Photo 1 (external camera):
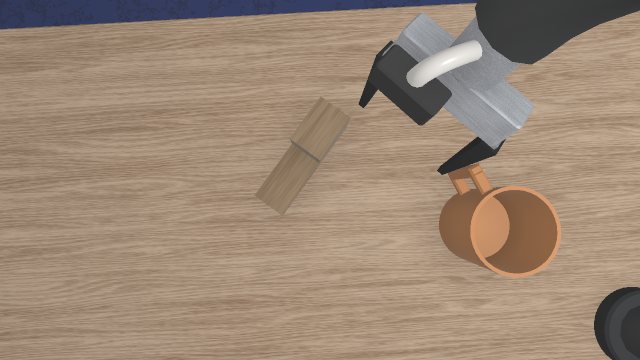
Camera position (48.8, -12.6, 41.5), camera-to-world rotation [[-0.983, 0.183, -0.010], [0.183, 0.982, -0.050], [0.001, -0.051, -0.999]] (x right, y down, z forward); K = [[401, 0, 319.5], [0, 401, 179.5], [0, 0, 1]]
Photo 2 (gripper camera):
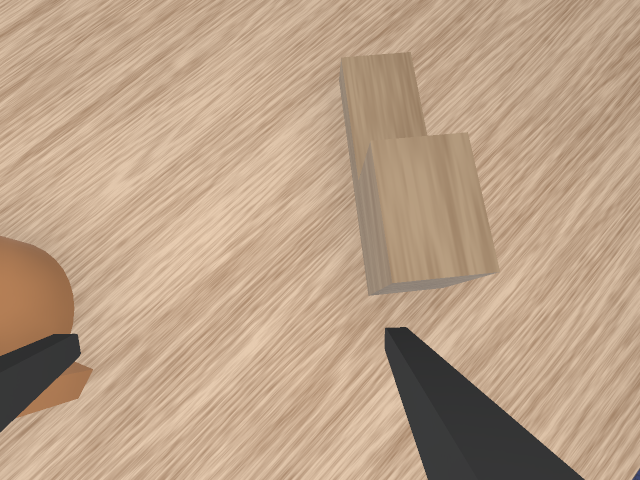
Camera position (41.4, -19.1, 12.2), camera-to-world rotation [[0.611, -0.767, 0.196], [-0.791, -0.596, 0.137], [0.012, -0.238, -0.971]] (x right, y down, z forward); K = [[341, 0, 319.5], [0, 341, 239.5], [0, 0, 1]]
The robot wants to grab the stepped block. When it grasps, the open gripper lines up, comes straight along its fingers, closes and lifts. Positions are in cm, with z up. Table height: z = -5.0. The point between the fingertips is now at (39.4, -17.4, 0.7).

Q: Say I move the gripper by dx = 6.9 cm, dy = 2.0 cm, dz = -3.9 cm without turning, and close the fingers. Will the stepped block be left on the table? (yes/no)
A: yes

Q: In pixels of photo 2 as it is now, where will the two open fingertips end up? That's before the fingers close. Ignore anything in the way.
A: (212, 192) and (416, 189)

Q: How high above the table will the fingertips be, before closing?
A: 1.8 cm
